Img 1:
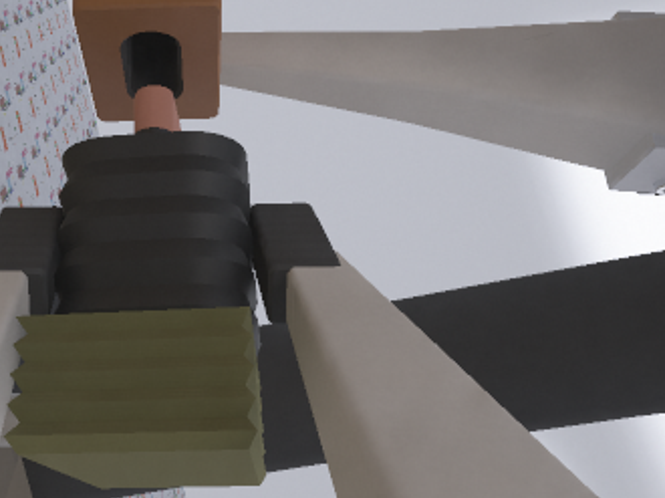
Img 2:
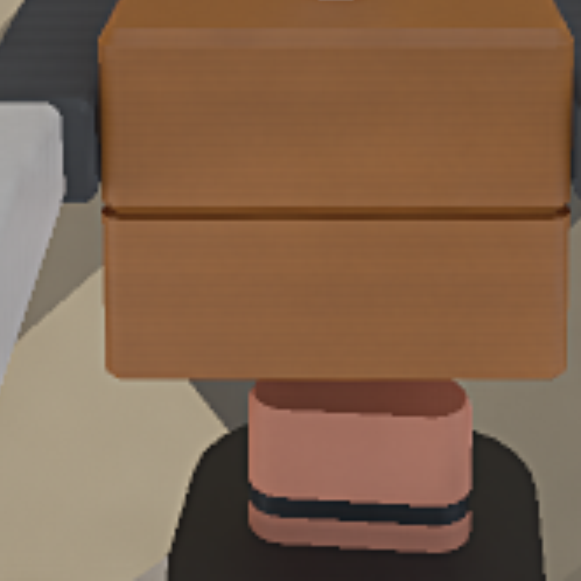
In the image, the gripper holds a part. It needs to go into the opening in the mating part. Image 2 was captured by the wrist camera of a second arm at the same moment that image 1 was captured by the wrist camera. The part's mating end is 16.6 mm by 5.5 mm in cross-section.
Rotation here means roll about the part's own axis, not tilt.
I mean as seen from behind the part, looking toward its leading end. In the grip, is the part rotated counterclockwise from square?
yes
